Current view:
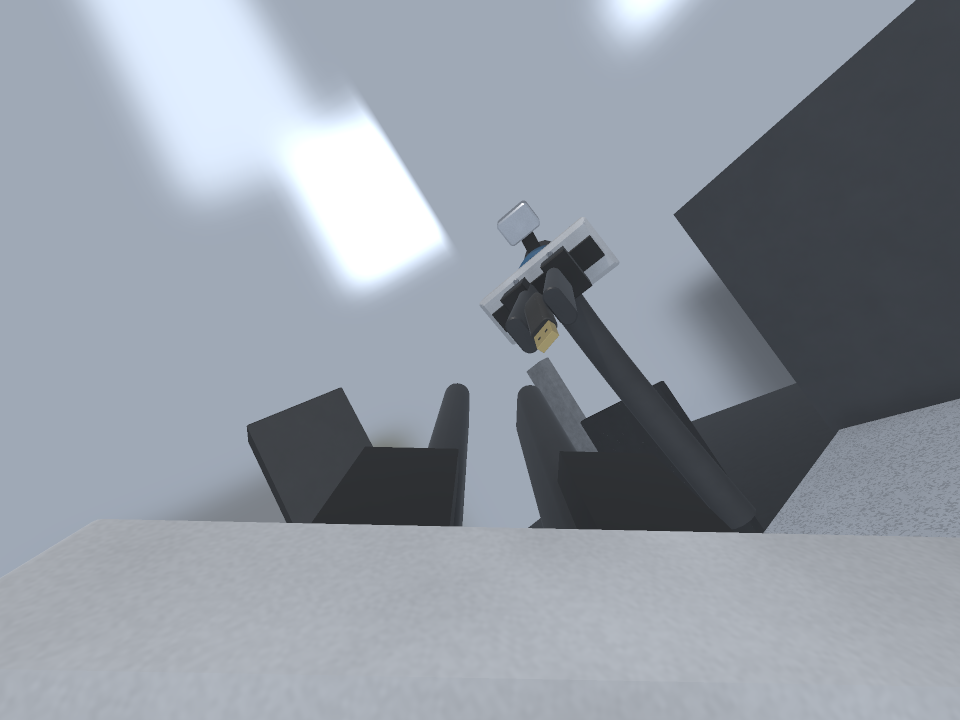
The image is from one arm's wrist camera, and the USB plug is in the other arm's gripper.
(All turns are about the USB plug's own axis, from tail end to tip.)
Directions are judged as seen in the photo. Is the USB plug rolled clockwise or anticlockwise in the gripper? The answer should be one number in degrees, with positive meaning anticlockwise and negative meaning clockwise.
14
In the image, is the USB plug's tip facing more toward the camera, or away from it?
toward
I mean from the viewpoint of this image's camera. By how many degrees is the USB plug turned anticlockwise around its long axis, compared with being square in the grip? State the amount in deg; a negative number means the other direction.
14
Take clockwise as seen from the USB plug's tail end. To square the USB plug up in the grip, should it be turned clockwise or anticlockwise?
anticlockwise
